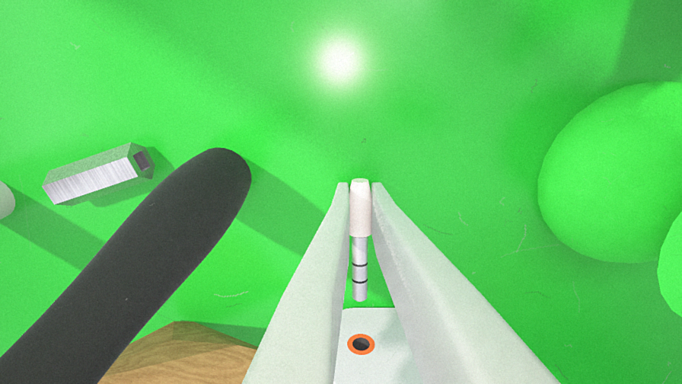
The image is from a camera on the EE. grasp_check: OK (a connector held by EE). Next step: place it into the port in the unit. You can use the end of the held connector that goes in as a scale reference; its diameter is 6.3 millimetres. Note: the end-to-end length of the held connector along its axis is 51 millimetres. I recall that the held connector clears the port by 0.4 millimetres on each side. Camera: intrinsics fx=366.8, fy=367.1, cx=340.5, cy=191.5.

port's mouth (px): (361, 344)
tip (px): (359, 298)
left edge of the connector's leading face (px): (354, 298)
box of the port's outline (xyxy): [352, 337, 369, 350]
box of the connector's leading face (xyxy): [354, 295, 365, 301]
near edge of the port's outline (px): (360, 350)
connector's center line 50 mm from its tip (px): (360, 183)
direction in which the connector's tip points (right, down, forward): [0.01, 0.95, 0.31]
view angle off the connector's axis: 55.8°
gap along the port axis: 13.6 mm
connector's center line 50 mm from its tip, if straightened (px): (361, 186)
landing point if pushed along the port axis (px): (359, 324)
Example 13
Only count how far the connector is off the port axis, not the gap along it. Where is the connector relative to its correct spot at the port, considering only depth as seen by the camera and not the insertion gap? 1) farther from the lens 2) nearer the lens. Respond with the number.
1
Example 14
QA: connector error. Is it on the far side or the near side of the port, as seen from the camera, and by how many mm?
Far side, 11.2 mm
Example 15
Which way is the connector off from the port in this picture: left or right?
left
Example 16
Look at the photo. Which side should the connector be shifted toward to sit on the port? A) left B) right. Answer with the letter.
B
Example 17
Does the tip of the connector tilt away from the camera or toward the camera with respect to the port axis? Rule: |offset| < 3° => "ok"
toward
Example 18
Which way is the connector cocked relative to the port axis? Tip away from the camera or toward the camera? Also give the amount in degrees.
toward, 4.4°
